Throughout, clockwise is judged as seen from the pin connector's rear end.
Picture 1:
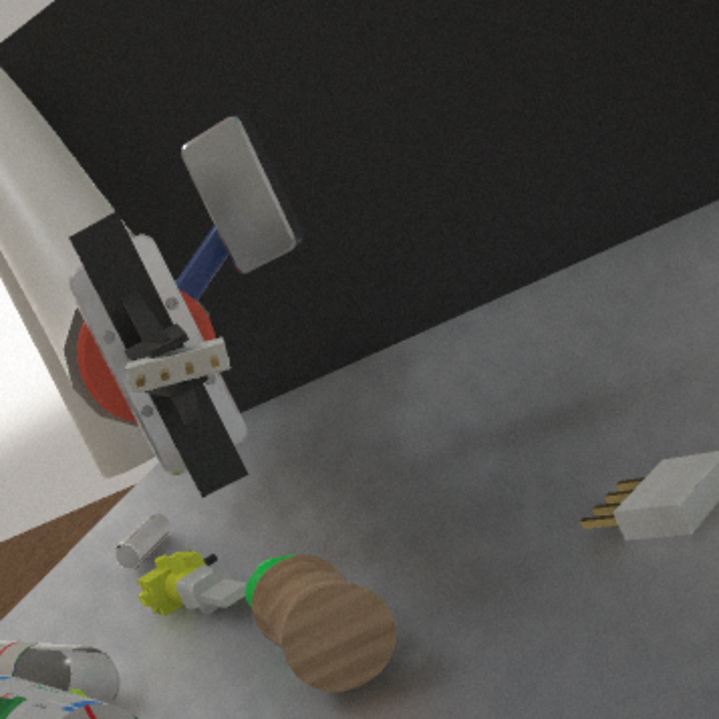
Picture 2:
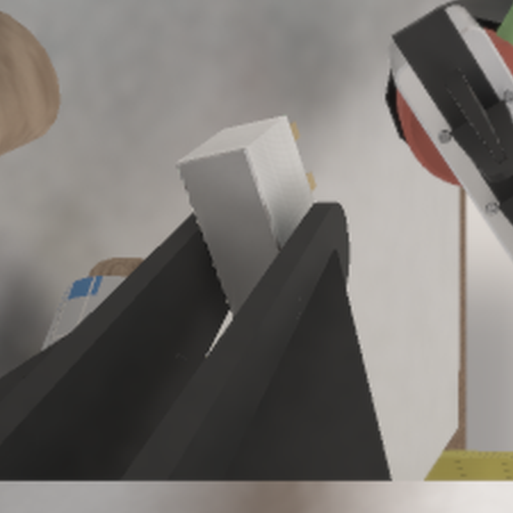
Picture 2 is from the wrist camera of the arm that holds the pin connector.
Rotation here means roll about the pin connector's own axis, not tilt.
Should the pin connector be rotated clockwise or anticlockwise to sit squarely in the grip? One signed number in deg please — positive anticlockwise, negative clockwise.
-12
